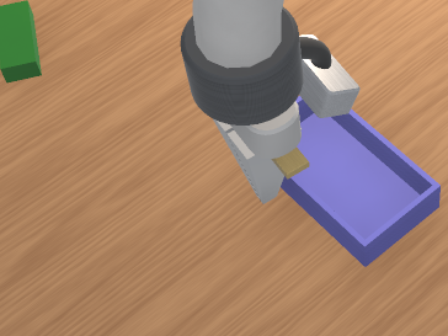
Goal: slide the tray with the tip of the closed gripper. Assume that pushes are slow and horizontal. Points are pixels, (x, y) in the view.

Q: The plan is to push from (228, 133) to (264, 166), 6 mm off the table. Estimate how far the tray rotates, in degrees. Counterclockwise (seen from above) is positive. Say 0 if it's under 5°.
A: 9
